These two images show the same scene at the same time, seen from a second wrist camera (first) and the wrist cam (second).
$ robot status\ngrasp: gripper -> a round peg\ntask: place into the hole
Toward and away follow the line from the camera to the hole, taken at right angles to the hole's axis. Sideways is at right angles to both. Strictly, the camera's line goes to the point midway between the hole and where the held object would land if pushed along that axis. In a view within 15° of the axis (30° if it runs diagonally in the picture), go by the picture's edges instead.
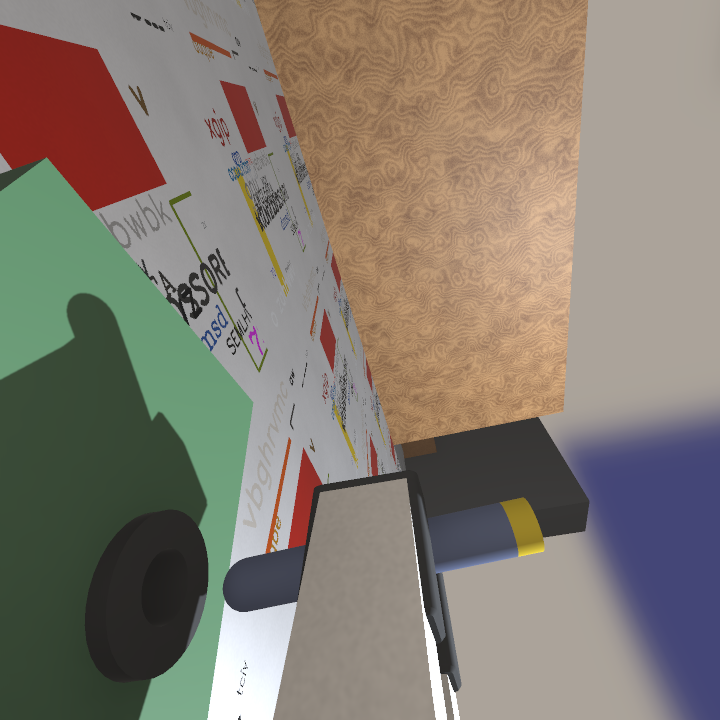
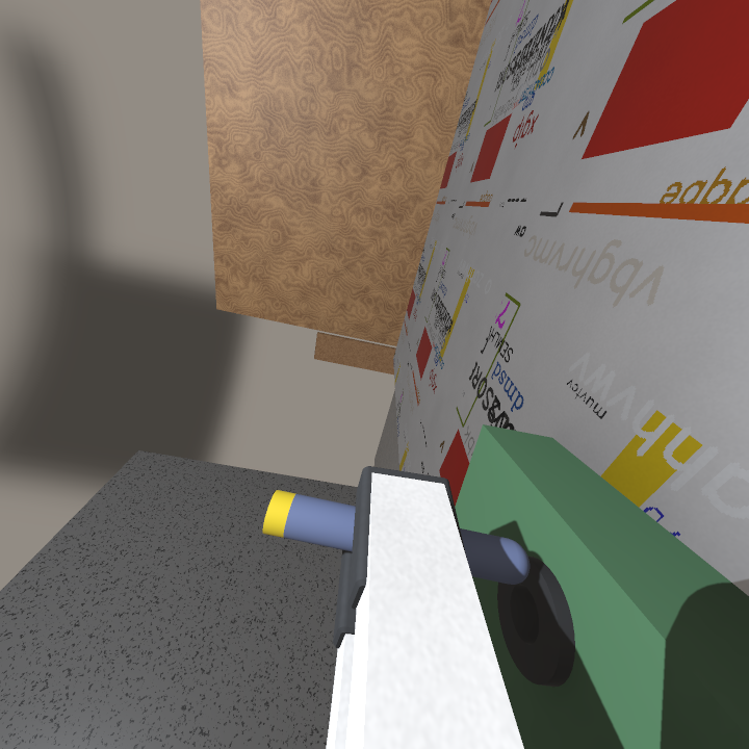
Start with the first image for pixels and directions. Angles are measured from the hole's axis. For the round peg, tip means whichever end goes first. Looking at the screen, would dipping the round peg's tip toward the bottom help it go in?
No
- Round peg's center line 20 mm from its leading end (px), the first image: [350, 562]
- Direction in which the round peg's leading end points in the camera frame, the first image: [-0.96, 0.25, 0.09]
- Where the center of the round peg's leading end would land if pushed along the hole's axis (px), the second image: [540, 566]
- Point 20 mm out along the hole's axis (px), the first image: [308, 563]
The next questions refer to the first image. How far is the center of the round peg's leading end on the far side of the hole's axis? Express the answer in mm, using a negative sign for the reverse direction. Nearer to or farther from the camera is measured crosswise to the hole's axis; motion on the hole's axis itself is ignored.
10.2
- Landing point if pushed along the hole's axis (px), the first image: [210, 590]
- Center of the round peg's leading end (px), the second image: [526, 564]
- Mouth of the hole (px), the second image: [523, 612]
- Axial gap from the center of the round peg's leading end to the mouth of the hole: 2.7 mm
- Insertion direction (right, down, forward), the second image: [0.98, 0.19, 0.08]
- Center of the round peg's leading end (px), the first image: [226, 588]
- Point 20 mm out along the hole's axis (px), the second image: [421, 598]
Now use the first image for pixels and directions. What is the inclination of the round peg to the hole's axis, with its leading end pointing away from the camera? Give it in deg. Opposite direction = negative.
-1
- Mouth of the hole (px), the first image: [166, 585]
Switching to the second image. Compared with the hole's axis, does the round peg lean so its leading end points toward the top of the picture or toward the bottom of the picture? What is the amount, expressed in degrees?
Down, 3°
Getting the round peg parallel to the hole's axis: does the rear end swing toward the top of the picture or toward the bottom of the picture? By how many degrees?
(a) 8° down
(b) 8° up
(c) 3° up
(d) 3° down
d
